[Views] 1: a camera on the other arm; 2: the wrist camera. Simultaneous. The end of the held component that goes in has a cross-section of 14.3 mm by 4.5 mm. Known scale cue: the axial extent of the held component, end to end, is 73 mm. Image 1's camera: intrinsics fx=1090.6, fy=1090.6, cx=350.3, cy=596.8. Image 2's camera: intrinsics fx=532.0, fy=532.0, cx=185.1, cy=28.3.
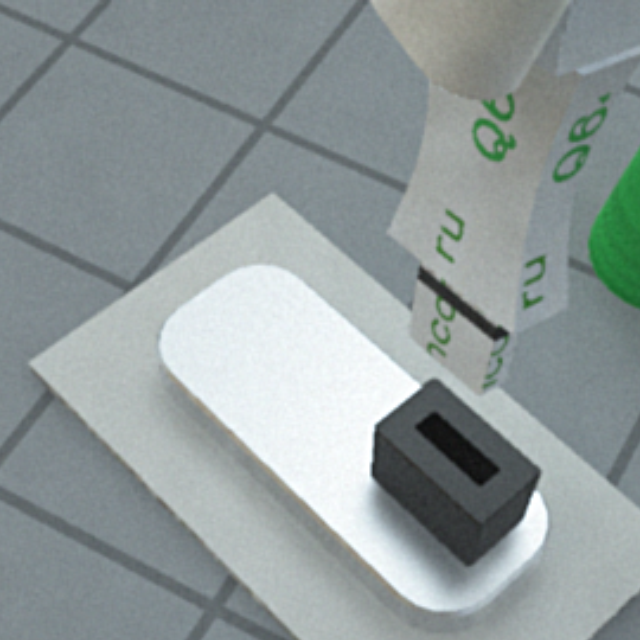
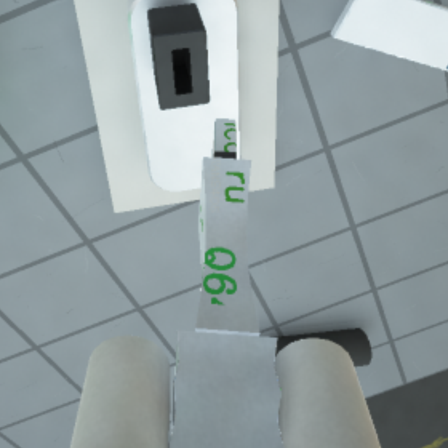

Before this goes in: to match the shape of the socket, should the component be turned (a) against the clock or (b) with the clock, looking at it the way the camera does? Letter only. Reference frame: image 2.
a
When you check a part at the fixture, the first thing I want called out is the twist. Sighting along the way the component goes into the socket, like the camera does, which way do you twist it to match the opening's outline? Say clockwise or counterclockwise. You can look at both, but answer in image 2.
counterclockwise
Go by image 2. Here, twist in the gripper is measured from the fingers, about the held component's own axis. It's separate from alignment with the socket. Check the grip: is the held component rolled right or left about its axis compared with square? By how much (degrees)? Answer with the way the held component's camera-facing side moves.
right, 1.6°
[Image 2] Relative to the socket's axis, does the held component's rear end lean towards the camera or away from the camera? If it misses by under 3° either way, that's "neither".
away
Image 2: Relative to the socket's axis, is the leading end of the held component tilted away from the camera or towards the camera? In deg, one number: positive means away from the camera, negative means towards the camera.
-5.1
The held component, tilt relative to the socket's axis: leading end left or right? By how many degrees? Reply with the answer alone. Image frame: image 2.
right, 13.2°
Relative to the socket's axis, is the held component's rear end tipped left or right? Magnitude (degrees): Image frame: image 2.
left, 13.2°
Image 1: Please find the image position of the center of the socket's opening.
(457, 448)
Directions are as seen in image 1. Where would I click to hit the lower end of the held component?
(455, 359)
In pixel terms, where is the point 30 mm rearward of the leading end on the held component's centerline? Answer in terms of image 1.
(502, 144)
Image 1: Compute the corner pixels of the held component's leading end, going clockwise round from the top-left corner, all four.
(408, 336), (432, 324), (503, 383), (479, 396)
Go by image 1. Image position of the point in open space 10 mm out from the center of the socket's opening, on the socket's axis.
(464, 412)
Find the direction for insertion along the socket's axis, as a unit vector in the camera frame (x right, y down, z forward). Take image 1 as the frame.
[-0.02, 0.39, 0.92]
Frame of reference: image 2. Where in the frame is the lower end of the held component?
(223, 140)
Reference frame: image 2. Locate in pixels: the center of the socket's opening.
(182, 72)
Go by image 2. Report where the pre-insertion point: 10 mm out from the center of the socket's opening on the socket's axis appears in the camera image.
(188, 94)
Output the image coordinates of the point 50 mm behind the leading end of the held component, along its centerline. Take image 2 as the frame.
(221, 409)
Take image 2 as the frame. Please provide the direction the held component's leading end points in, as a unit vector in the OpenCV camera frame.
[0.06, -0.61, 0.79]
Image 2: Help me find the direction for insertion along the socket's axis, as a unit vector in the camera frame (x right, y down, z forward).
[-0.14, -0.49, 0.86]
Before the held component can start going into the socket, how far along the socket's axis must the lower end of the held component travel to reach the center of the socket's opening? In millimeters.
28.2 mm
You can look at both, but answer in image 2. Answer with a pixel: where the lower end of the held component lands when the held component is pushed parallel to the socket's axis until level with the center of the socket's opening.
(201, 68)
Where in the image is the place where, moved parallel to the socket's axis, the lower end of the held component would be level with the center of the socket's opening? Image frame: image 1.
(434, 468)
